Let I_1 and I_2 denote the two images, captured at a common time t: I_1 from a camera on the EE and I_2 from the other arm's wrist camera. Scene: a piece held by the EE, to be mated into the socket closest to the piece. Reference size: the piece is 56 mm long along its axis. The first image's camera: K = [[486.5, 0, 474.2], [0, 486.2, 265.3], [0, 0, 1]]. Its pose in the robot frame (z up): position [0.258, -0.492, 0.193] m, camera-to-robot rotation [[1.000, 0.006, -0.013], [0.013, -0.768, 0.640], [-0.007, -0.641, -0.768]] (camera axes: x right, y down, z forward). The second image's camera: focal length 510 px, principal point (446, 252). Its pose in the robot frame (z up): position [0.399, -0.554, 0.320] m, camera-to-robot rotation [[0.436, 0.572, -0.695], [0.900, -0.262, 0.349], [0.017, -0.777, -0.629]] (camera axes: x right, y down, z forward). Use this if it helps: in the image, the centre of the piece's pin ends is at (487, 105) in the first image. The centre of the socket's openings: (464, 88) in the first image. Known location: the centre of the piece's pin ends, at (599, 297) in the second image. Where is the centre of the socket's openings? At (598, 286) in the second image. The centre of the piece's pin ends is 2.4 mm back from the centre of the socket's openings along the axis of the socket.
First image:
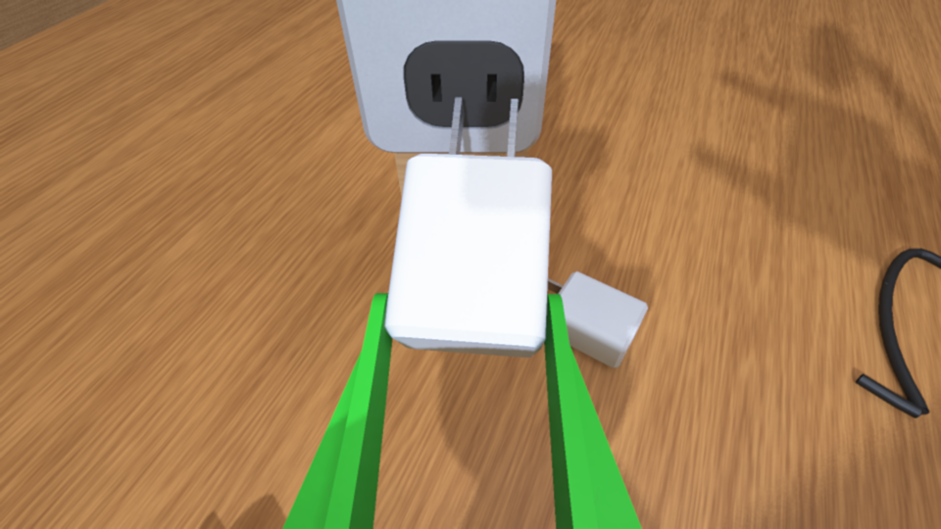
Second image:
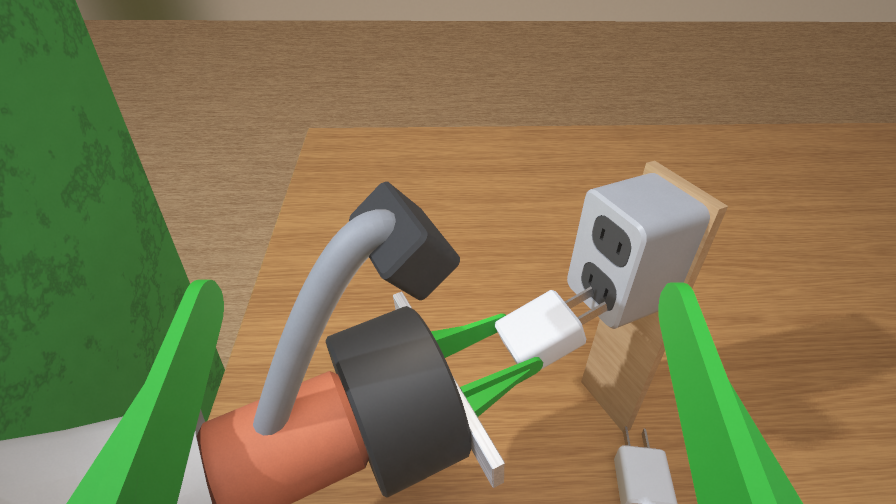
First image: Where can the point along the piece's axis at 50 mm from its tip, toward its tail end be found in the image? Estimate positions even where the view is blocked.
(468, 317)

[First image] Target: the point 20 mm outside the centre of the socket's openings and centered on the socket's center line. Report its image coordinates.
(461, 140)

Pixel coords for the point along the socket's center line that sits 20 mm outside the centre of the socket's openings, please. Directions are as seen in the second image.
(567, 297)

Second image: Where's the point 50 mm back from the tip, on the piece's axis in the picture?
(519, 344)

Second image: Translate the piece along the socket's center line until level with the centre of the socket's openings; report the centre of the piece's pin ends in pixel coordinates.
(603, 296)

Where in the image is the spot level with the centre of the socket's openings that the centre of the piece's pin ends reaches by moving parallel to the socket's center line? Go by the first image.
(487, 99)

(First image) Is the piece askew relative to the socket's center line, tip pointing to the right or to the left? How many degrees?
Right, 4°

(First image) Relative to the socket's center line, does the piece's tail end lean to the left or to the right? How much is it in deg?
Left, 4°

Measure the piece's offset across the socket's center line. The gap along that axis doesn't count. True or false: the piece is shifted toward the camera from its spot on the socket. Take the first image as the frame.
False

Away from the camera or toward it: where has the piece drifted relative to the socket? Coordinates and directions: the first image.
Away from it

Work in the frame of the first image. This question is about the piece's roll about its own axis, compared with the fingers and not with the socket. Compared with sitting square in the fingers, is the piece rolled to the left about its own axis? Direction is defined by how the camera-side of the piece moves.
Yes

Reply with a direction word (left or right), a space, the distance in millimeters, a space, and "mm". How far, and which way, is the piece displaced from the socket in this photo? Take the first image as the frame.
right 5.4 mm

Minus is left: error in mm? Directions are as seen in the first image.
5.4 mm

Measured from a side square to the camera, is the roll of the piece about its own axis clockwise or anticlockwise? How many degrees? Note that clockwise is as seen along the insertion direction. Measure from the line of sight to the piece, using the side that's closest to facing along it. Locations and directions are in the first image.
Anticlockwise, 6°

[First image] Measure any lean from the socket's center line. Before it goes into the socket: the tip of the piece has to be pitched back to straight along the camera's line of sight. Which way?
Away from the lens

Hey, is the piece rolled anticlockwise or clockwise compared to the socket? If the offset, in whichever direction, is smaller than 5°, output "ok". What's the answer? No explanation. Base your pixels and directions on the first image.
ok

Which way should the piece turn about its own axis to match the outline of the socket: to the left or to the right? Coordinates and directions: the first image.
Right
